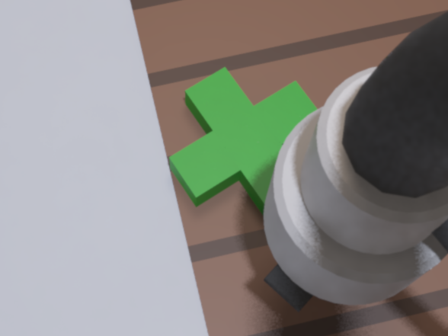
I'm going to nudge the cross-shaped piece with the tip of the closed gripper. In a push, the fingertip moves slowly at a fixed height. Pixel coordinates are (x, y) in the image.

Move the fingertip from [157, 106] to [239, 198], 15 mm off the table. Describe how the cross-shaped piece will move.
It slides, and turns counterclockwise by about 50° (seen from above).
